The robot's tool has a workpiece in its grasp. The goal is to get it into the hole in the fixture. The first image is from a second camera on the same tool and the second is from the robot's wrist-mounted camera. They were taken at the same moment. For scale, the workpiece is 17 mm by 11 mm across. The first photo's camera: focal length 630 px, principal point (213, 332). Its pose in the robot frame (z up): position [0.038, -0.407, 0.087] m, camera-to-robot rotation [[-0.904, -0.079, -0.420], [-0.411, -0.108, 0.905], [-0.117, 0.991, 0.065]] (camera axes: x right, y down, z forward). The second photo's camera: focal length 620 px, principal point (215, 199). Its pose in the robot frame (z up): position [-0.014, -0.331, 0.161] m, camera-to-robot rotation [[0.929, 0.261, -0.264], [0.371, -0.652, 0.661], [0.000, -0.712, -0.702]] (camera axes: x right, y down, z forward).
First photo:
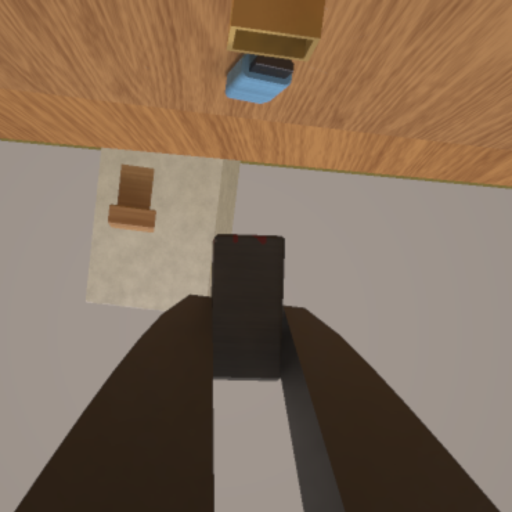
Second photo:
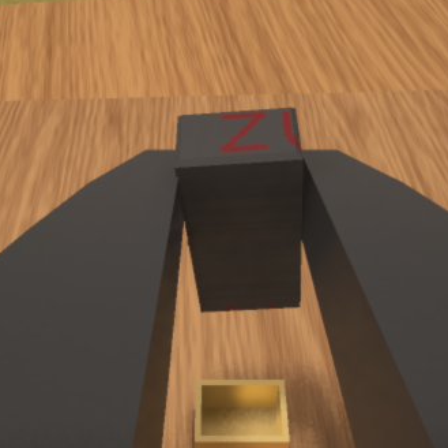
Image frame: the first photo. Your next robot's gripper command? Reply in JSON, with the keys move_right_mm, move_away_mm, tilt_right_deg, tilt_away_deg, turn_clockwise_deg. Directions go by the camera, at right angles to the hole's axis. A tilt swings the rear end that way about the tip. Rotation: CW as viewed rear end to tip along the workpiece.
{"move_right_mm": 0.1, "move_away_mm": 0.5, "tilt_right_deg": -5, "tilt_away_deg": 1, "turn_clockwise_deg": 0}
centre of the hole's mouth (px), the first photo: (271, 44)
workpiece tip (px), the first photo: (247, 236)
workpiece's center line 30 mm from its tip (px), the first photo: (244, 356)
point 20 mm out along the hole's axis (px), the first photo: (261, 127)
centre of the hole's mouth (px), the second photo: (241, 409)
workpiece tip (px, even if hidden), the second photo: (249, 286)
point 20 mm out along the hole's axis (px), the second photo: (243, 364)
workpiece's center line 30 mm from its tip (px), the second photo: (239, 161)
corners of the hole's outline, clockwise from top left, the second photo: (201, 385), (278, 385), (283, 435), (200, 435)
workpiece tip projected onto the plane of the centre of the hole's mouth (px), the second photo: (241, 411)
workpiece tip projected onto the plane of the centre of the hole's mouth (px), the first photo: (271, 43)
